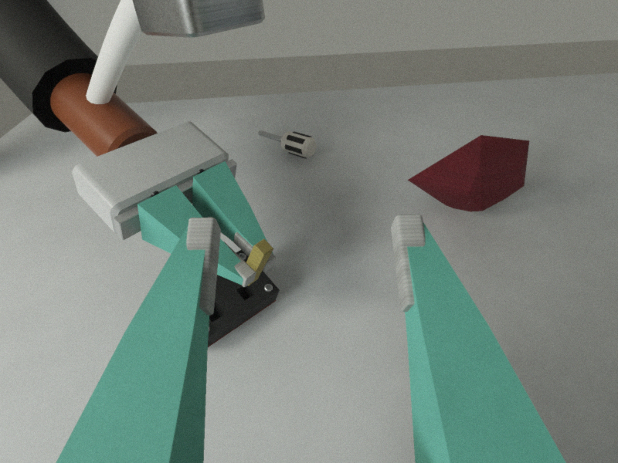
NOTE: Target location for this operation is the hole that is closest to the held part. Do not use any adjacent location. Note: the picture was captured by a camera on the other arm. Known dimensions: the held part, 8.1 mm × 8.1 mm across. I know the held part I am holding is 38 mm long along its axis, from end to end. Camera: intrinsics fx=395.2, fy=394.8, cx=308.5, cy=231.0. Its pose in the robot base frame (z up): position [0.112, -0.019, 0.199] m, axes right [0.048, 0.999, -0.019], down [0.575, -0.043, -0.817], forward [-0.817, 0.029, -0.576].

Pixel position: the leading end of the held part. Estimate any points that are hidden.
(248, 278)

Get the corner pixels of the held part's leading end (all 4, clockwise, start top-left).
(240, 277), (248, 271), (256, 279), (248, 285)

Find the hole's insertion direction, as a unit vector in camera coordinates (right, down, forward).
[-0.26, 0.59, 0.76]

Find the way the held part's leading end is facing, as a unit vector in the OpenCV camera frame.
[-0.34, 0.55, 0.76]

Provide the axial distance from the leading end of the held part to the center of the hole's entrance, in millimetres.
14.0

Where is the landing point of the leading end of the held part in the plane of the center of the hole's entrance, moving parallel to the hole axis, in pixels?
(245, 289)

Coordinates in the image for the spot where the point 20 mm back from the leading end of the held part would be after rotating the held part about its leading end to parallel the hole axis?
(253, 261)

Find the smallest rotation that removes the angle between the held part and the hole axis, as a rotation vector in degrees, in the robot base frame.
[5, -2, -1]

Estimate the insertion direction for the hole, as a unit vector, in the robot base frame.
[-0.29, -0.26, -0.92]

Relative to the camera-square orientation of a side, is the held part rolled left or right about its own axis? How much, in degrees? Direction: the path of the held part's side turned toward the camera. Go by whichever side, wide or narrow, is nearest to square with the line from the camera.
24.7° left

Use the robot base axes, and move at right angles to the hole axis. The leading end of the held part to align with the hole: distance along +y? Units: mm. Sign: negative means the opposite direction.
0.4

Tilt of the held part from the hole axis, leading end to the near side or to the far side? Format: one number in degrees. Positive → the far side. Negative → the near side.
1.1

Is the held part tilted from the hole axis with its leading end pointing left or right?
left

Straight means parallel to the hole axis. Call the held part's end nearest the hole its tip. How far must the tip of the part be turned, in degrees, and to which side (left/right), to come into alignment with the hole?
5.1 degrees, right

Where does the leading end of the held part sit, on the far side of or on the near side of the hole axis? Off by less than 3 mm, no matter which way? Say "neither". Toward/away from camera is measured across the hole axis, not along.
neither
